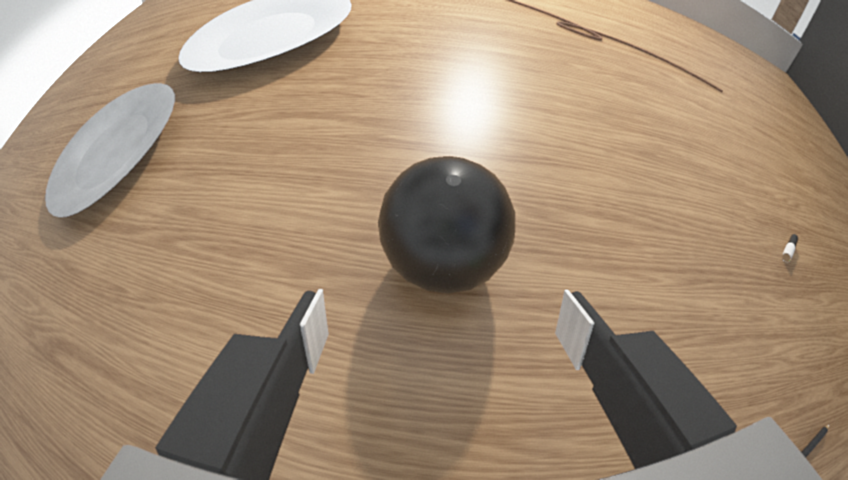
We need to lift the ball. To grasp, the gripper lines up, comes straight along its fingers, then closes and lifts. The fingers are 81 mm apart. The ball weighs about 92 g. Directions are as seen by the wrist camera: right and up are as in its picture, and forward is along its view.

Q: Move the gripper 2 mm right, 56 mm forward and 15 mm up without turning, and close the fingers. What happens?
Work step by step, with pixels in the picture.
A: Open fingertips: (360, 258) and (522, 259)
Their height above the table: 23 mm
Way in: clear.
The fingers overlap it by 28 mm from their tips.
Width at the pads: 63 mm
Once gripped, the pads press on it about 10° from head-on.
Weight: about 92 g
Center of mass: (447, 224)
The pads can hold that.
Answer: It's held firmly, and lifts cleanly.

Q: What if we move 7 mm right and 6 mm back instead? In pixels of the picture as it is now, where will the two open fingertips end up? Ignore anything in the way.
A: (340, 316) and (583, 314)

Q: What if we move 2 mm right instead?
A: (331, 312) and (564, 311)

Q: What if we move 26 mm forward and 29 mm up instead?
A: (342, 227) and (537, 230)

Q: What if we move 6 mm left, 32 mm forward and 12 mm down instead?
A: (334, 324) and (519, 324)

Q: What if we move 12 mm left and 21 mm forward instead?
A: (312, 300) and (513, 303)

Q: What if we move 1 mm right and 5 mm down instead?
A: (328, 327) and (560, 326)

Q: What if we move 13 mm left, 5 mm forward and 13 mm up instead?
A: (294, 271) and (523, 273)

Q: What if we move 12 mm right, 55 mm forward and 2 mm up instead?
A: (381, 286) and (542, 286)
